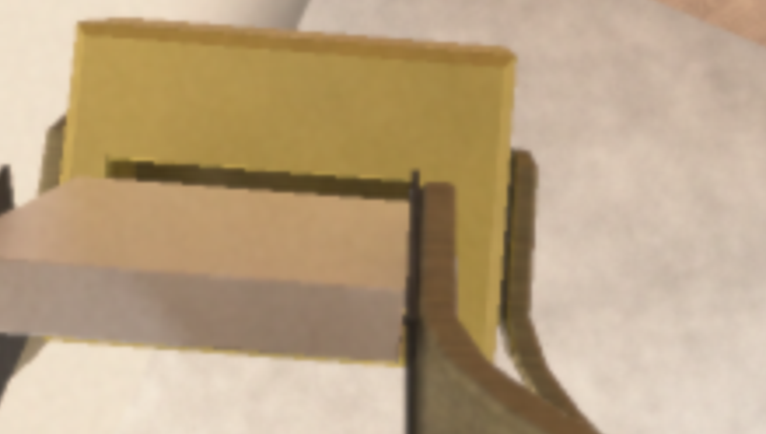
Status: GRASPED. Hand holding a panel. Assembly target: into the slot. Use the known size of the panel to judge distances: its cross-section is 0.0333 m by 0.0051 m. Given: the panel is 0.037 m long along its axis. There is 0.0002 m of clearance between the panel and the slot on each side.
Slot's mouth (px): (260, 196)
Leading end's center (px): (243, 215)
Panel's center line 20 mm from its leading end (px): (207, 257)
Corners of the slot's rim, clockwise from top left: (105, 158), (418, 182), (414, 235), (100, 210)
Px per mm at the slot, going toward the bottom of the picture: 9.5

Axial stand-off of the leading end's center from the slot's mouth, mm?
Can't tell exactly when looking along the axis: about 7 to 22 mm. A side view would help.
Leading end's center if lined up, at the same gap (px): (243, 215)
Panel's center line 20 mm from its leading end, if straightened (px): (207, 257)
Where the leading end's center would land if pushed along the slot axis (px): (260, 196)

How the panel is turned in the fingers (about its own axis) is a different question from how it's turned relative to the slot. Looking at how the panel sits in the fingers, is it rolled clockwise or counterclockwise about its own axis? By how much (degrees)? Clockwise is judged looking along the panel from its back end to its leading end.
Clockwise, 4°

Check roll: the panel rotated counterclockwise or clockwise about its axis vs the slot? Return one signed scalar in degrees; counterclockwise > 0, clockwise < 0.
0

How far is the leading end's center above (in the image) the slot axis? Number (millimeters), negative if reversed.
0.0
